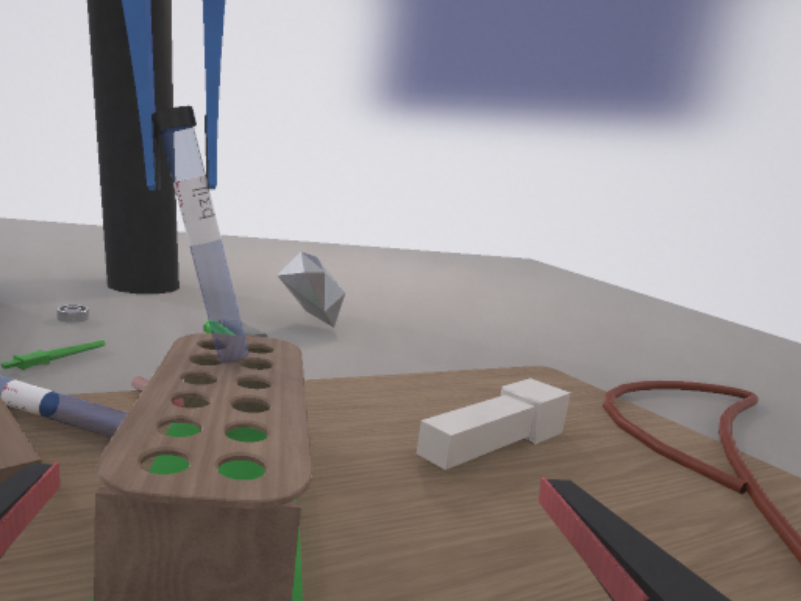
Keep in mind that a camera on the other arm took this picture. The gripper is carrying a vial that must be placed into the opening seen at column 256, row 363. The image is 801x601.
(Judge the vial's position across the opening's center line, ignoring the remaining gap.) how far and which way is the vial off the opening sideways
9.5 mm left

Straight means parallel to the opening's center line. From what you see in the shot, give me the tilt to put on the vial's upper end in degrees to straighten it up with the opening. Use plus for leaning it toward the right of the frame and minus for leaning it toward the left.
17.2°
